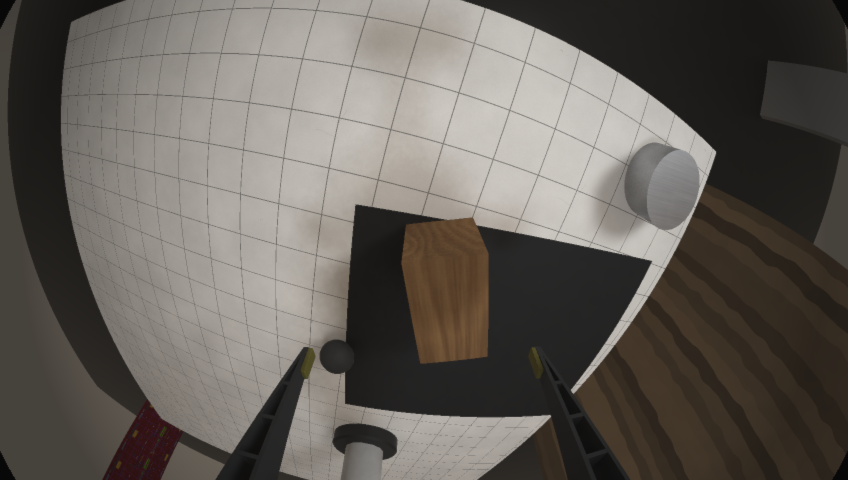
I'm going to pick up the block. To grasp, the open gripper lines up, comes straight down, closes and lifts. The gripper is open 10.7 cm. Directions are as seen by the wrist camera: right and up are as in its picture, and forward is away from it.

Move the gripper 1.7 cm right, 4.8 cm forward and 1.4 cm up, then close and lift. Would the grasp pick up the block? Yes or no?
Yes
